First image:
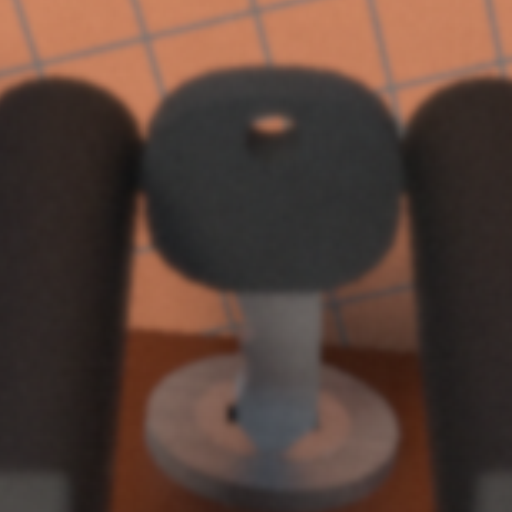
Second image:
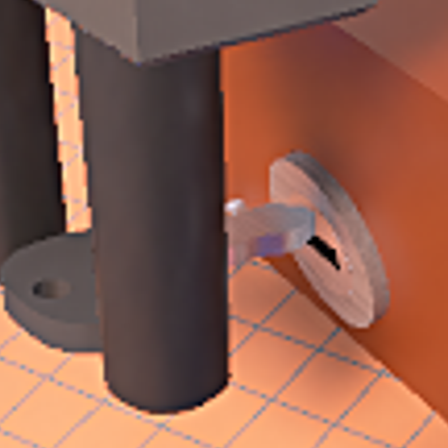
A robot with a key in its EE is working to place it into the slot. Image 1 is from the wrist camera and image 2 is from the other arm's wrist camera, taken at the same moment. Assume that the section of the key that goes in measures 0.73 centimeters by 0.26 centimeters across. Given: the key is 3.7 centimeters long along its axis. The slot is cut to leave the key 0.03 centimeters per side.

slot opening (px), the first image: (273, 417)
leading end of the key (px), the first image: (272, 438)
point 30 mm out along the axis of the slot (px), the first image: (312, 91)
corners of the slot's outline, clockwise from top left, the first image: (227, 403), (319, 411), (320, 431), (226, 423)
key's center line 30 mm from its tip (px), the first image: (272, 158)
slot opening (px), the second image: (320, 245)
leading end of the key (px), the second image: (308, 219)
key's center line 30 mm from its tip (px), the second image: (80, 295)
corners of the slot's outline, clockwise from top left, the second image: (299, 219), (336, 250), (341, 272), (305, 241)
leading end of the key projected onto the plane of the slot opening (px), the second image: (313, 216)
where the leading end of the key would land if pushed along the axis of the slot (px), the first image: (271, 444)
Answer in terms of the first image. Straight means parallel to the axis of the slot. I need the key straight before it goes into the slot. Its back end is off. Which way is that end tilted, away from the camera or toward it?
Toward the camera.
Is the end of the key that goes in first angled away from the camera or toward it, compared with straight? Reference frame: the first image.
away
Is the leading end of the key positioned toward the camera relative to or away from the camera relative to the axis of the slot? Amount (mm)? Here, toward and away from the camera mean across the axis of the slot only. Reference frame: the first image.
toward, 4.2 mm
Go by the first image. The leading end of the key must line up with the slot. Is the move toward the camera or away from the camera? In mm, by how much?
away, 4.2 mm
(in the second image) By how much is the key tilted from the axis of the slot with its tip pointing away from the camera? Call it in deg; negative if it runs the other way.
15
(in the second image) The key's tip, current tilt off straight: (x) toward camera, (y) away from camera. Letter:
y
